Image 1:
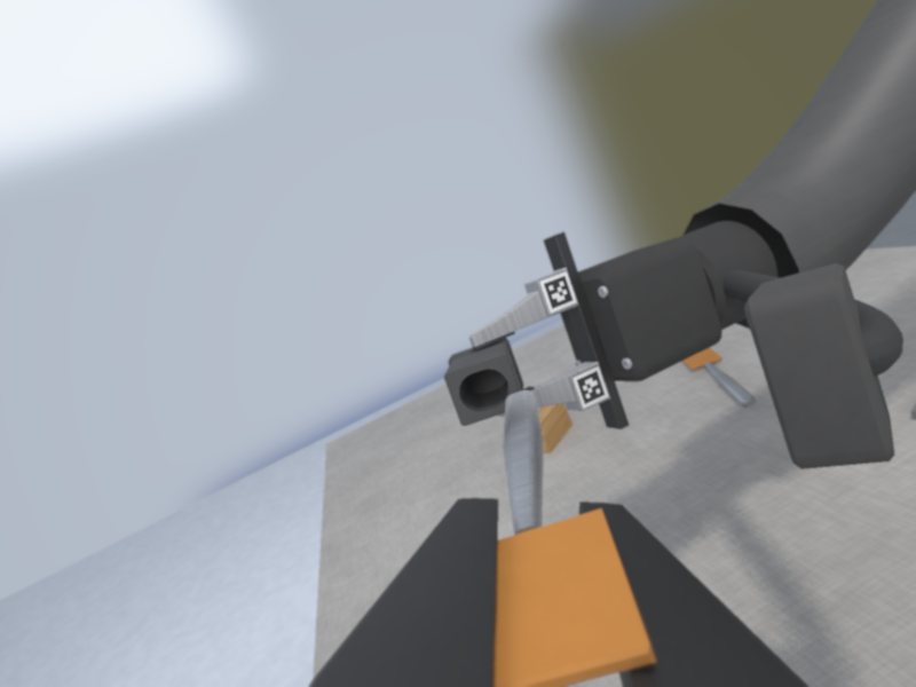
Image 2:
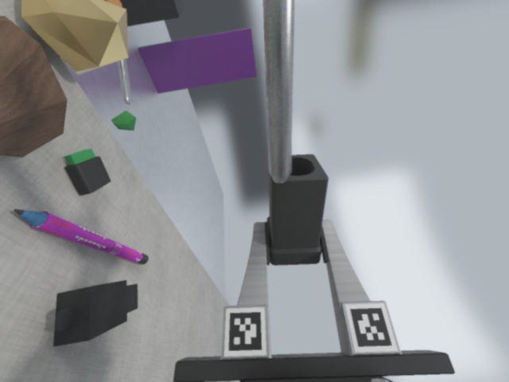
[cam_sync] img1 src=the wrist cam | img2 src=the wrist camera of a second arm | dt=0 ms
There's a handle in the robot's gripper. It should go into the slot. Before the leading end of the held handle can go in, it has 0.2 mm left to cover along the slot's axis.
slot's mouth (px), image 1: (483, 390)
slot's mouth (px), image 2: (295, 165)
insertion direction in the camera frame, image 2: [0.04, 0.85, 0.52]
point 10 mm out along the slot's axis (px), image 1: (483, 395)
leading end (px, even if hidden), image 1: (520, 399)
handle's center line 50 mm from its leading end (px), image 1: (522, 440)
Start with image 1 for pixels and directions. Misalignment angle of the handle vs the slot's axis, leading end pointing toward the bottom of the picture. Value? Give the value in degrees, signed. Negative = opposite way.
-1
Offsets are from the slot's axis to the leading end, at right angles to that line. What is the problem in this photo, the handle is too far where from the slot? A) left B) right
B
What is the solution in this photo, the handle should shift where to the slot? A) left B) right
A
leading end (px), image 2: (279, 178)
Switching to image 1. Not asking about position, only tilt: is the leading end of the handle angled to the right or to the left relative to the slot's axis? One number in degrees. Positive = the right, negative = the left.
2
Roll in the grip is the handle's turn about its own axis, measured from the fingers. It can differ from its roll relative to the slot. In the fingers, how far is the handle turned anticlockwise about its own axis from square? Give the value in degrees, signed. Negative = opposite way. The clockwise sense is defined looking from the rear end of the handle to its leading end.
21
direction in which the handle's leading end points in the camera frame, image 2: [0.06, 0.87, 0.49]
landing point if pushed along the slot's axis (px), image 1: (520, 399)
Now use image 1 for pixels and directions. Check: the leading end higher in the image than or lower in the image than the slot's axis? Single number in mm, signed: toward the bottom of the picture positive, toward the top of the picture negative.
3.3
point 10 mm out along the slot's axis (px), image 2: (296, 142)
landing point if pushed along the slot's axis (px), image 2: (279, 179)
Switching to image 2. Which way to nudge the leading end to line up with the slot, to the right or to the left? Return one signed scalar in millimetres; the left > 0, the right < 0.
-6.0
